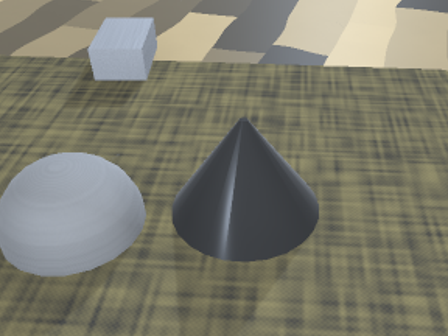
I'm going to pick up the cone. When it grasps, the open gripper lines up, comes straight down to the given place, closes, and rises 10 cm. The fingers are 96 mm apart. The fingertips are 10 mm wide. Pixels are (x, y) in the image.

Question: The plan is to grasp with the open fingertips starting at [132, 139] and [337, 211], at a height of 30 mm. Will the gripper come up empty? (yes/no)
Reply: yes
